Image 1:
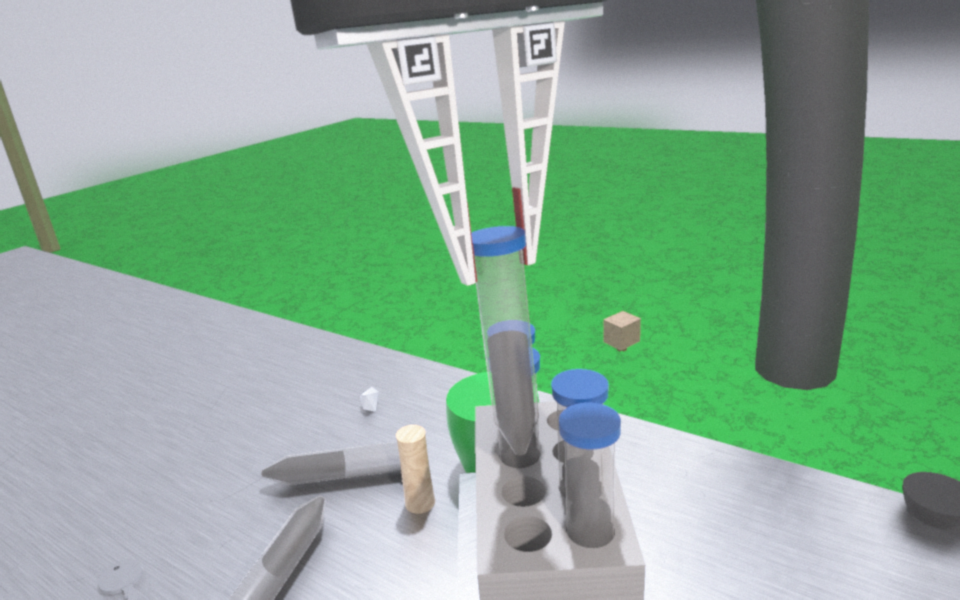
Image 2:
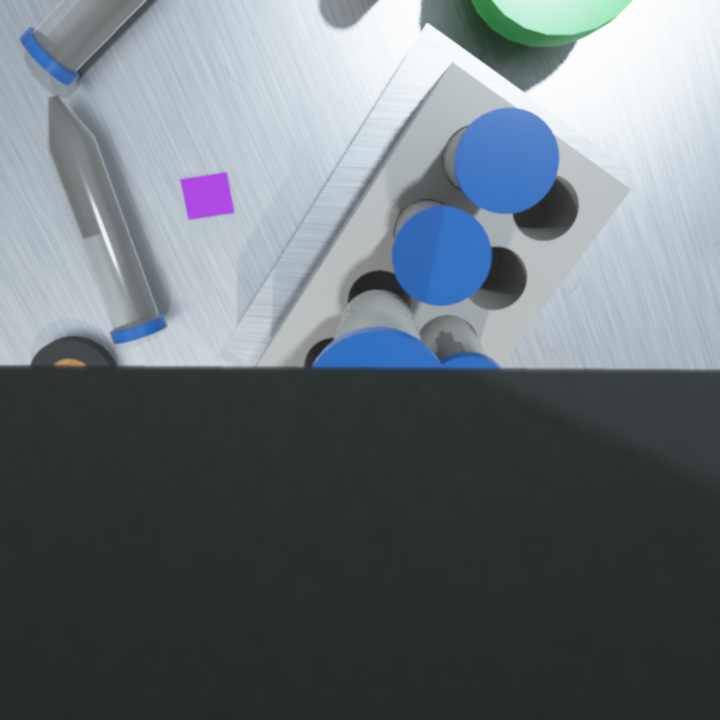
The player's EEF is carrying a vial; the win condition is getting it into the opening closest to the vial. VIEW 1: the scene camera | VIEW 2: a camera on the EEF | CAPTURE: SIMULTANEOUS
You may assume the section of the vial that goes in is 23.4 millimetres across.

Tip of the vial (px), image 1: (520, 452)
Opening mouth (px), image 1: (523, 491)
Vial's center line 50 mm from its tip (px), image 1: (510, 367)
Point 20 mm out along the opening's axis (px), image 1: (521, 461)
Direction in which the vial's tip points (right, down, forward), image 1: [0.12, 0.93, 0.35]
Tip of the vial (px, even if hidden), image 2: (377, 317)
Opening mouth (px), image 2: (379, 301)
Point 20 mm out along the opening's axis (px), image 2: (379, 313)
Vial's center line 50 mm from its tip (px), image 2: (377, 342)
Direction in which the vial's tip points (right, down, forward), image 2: [0.02, -0.19, 0.98]
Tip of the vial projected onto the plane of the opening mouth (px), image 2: (377, 302)
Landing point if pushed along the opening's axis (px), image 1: (522, 491)
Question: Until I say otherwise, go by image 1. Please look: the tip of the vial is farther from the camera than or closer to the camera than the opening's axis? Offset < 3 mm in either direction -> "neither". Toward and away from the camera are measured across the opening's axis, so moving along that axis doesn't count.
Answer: neither
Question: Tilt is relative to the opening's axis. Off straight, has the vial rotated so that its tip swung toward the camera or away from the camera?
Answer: Toward the camera
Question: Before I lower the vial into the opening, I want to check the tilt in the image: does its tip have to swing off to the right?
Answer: No
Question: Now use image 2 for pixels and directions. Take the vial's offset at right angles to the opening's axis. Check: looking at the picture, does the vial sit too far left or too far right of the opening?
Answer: Too far left
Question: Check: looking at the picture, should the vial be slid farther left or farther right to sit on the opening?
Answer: Farther right
